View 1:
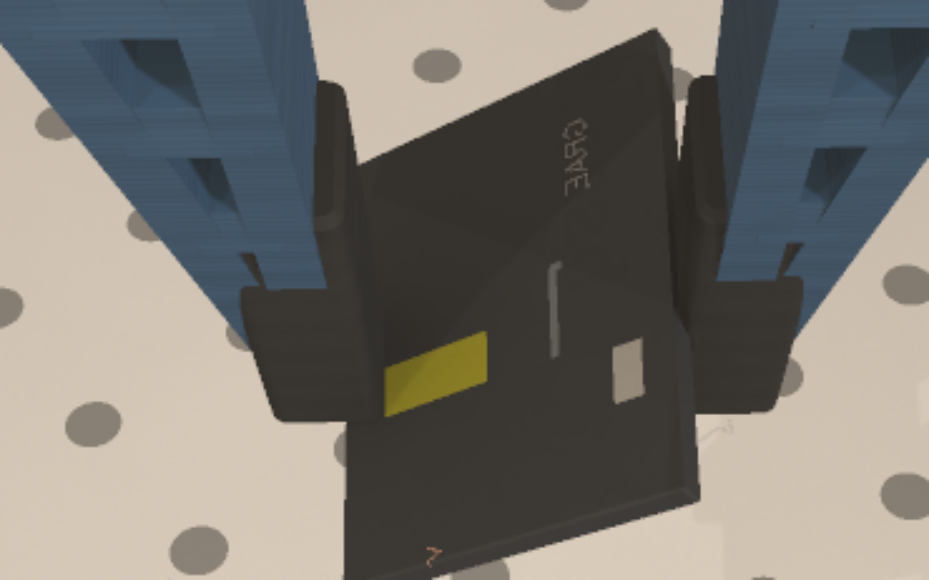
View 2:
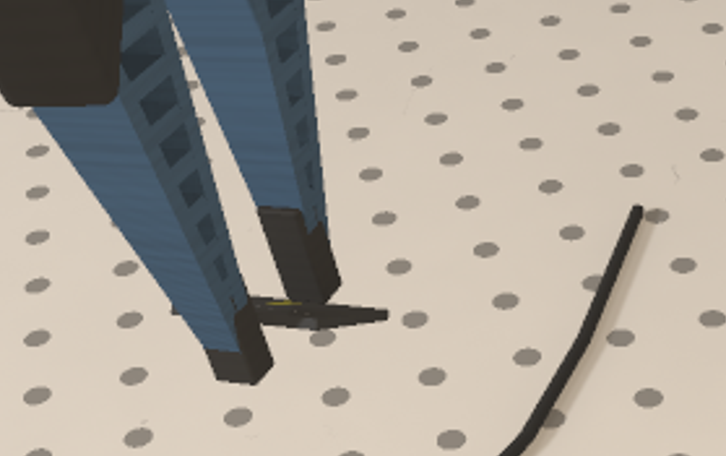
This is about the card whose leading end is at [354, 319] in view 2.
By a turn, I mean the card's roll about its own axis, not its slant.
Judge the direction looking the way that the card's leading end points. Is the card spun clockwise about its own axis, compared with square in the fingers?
no
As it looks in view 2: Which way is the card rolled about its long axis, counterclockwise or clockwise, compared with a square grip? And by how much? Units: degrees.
clockwise, 32 degrees
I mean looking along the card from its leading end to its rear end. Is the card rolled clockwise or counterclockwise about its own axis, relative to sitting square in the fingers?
clockwise
